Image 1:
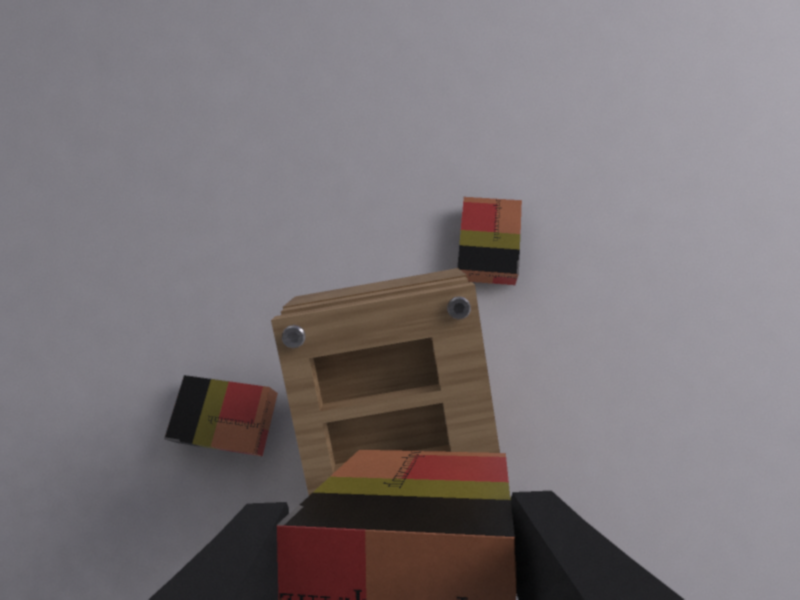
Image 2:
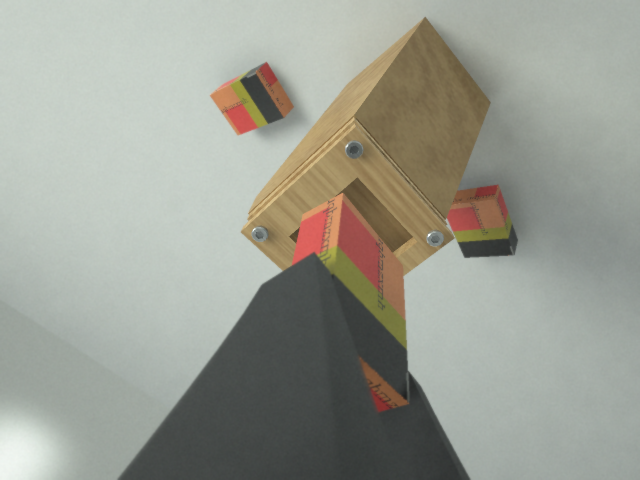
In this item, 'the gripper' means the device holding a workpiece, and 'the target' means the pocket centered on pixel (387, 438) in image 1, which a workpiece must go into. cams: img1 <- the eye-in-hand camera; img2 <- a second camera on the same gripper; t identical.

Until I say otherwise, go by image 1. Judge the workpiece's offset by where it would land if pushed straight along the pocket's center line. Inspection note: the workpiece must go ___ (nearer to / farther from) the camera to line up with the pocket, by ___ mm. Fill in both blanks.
Farther from, 1.8 mm
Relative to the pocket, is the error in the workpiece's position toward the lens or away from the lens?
Toward the lens
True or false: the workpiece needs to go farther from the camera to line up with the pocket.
True
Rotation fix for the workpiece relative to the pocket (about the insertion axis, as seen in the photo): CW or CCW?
CCW
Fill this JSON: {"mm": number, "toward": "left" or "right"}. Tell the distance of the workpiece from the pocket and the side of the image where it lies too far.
{"mm": 10.4, "toward": "right"}
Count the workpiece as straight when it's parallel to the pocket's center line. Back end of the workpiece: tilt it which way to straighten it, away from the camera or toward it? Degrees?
Away from the camera, 13°
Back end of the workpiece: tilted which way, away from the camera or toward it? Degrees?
Toward the camera, 13°
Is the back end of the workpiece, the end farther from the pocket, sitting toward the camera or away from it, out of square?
Toward the camera
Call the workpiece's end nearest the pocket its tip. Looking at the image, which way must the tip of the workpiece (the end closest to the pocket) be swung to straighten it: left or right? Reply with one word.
left
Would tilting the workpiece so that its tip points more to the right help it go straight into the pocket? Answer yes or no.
no
